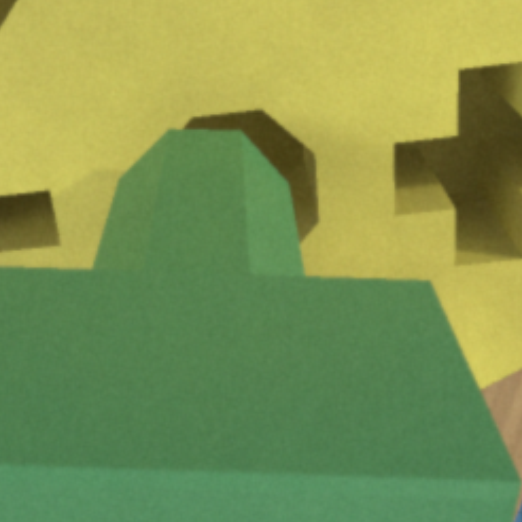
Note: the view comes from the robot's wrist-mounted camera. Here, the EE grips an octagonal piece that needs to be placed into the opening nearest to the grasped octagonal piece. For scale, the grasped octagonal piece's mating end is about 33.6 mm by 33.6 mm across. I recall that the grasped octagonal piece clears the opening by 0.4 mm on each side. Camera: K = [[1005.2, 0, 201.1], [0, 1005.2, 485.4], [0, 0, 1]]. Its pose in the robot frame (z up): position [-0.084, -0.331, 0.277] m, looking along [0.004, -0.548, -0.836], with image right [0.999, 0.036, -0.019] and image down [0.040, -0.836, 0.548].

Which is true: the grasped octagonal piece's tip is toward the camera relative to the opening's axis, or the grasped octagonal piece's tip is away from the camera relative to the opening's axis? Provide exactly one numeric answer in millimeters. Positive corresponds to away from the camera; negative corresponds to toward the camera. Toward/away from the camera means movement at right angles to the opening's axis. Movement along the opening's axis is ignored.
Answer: 0.5
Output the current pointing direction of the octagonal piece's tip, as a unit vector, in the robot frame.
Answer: [0.00, 0.00, -1.00]
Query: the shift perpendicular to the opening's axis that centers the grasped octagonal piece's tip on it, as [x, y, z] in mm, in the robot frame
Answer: [6.6, 0.7, 0.0]
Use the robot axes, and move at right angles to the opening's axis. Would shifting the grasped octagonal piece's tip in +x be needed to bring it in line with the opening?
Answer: Yes
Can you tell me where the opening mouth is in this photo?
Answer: (235, 197)
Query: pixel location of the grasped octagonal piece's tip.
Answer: (202, 215)
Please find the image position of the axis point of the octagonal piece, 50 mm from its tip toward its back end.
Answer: (197, 316)
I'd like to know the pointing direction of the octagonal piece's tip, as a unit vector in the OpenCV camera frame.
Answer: [0.02, -0.55, 0.84]
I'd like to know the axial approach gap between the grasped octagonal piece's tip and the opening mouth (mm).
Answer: 10.2 mm
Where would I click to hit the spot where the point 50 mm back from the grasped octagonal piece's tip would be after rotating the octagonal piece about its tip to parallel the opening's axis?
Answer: (197, 316)
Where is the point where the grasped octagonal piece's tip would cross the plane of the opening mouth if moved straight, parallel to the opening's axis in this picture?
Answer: (203, 200)
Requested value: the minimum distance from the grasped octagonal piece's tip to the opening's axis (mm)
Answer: 6.6 mm
